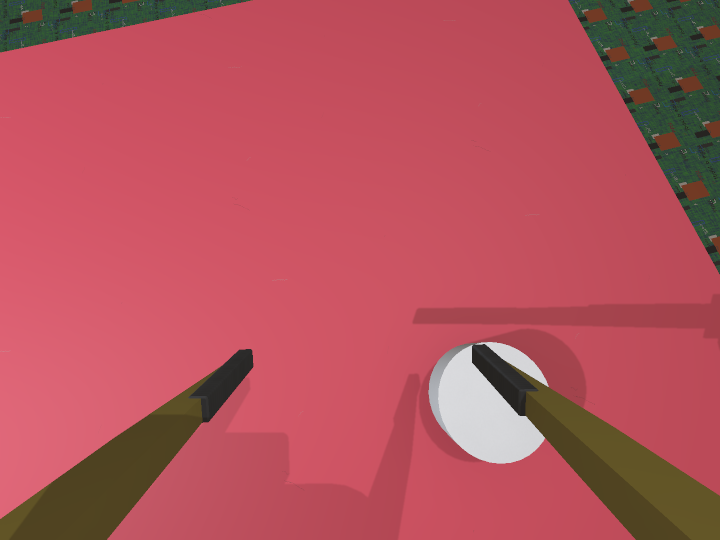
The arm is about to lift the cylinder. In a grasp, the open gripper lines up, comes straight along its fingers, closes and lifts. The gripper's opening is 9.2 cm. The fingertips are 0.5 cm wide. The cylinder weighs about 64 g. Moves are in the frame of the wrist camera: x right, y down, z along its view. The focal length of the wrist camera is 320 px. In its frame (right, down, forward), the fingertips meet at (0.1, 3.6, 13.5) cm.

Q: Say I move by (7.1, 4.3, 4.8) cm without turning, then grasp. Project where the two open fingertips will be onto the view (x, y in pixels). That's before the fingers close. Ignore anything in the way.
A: (405, 411) and (566, 407)

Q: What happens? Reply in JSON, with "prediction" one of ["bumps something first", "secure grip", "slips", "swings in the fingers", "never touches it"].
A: {"prediction": "secure grip"}
